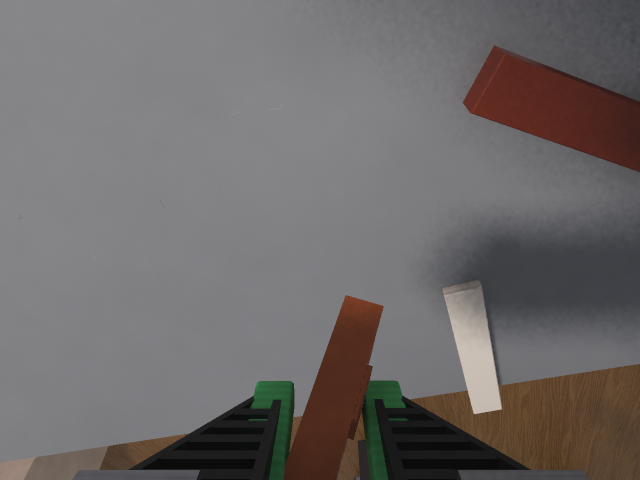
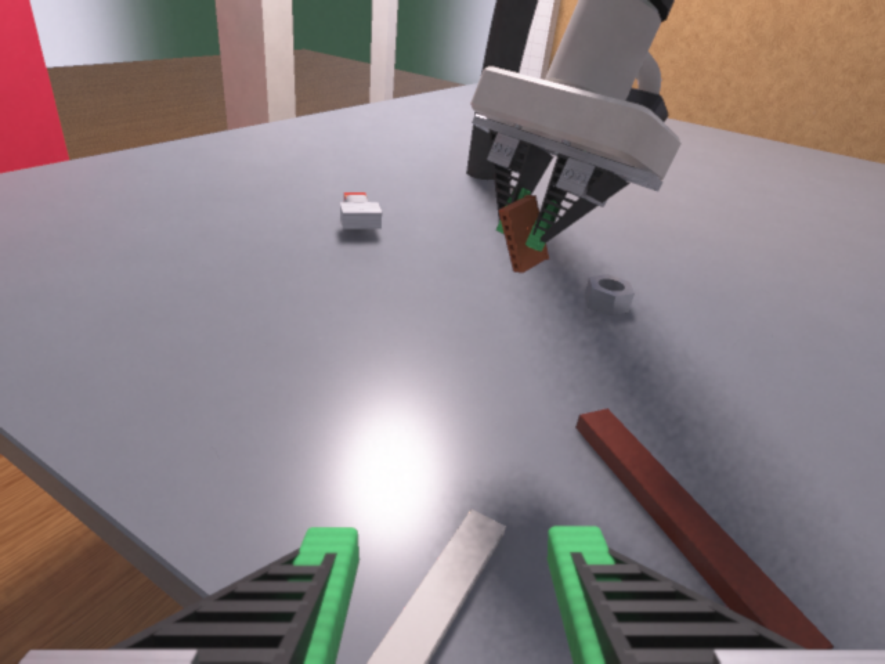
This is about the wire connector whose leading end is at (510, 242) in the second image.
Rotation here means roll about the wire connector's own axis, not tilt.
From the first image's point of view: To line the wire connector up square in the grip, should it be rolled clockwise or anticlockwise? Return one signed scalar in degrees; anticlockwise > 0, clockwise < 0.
19
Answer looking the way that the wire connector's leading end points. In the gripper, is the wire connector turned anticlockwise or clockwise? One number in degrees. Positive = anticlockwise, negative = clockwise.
-19
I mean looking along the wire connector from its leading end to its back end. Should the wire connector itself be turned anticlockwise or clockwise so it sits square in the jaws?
Clockwise
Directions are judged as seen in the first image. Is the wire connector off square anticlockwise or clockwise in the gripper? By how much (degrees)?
19 degrees clockwise
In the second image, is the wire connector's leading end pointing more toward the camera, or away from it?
Toward
